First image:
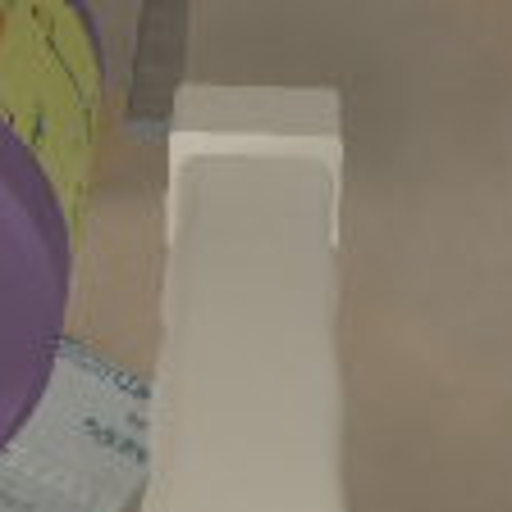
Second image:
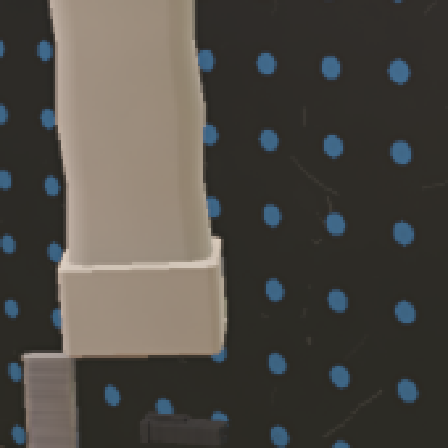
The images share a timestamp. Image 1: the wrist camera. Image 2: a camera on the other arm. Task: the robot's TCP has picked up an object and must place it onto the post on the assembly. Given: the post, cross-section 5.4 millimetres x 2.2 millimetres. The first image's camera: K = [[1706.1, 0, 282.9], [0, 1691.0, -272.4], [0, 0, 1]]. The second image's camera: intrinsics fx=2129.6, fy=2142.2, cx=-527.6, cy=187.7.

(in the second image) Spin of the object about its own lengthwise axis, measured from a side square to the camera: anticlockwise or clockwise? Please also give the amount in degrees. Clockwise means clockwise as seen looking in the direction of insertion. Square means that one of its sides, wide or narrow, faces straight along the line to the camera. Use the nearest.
4.9 degrees clockwise
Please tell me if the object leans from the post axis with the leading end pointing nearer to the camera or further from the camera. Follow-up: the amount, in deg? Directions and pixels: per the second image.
1.5 degrees further
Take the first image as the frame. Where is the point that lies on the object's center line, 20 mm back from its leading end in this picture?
[251, 264]
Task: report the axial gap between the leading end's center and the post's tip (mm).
1.7
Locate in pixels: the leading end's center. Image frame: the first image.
[255, 142]
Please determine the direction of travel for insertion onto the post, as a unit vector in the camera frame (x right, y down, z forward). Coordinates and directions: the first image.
[-0.02, -0.26, 0.97]
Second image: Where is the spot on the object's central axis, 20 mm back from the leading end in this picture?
[132, 152]
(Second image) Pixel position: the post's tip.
[48, 355]
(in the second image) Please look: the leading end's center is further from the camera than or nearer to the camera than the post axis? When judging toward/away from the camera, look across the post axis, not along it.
nearer
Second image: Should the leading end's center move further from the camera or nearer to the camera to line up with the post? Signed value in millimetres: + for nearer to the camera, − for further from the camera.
-1.1
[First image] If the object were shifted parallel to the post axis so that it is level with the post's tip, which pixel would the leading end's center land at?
[255, 133]
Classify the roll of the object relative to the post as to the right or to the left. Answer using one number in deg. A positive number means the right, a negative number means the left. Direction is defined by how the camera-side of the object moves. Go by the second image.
1.1
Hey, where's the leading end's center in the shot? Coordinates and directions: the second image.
[145, 339]
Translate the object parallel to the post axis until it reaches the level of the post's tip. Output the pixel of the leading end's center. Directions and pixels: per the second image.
[146, 356]
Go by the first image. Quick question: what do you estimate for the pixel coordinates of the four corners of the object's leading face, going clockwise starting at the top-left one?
[175, 82], [339, 87], [333, 201], [172, 195]
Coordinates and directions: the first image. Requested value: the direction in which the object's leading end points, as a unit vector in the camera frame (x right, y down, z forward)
[0.00, -0.28, 0.96]
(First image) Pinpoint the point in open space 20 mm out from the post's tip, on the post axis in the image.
[139, 243]
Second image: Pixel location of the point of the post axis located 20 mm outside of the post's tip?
[38, 170]
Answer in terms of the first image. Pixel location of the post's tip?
[151, 129]
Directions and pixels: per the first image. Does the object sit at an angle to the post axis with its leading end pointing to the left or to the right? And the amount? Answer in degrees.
1.2 degrees right
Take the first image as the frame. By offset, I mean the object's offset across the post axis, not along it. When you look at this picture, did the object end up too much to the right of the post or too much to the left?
right
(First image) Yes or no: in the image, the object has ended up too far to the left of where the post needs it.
No
